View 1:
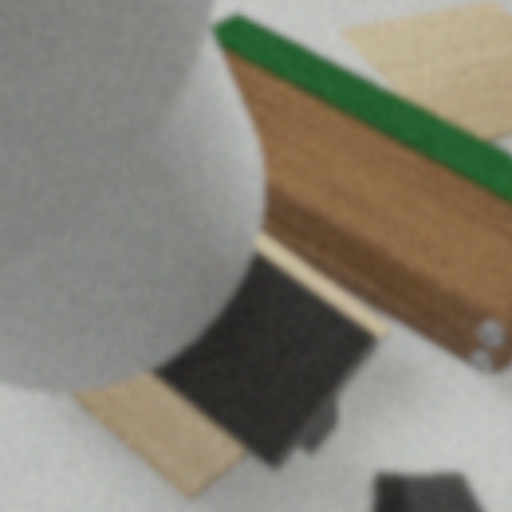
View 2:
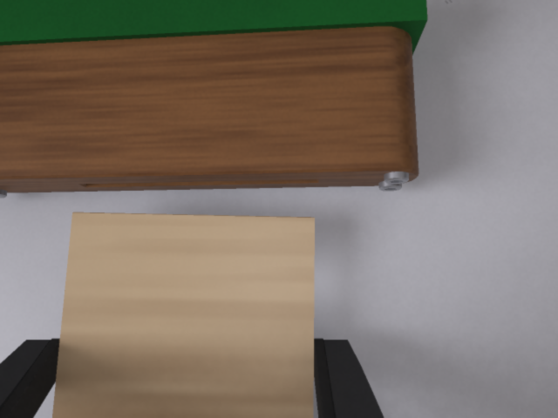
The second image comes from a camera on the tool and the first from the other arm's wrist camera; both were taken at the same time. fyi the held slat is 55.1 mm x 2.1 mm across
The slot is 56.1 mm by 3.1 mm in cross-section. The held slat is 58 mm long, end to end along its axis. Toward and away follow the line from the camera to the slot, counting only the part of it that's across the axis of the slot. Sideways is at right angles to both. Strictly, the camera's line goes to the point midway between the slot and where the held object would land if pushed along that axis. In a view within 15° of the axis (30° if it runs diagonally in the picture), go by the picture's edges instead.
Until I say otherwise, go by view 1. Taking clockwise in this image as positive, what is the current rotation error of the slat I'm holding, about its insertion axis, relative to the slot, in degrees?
+5°
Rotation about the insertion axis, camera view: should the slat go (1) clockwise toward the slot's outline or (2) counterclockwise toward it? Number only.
2
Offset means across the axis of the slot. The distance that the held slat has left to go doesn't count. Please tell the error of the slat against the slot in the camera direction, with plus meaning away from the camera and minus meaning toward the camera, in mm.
-1.2 mm
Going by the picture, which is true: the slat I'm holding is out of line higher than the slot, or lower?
higher
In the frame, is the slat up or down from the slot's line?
It's up from the line in the frame.
